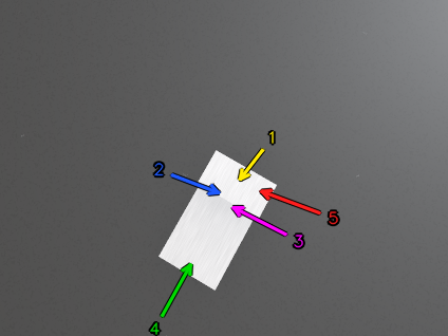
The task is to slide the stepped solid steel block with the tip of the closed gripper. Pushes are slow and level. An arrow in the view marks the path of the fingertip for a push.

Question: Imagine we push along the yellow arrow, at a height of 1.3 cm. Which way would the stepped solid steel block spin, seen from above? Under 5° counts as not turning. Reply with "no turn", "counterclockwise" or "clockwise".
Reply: no turn
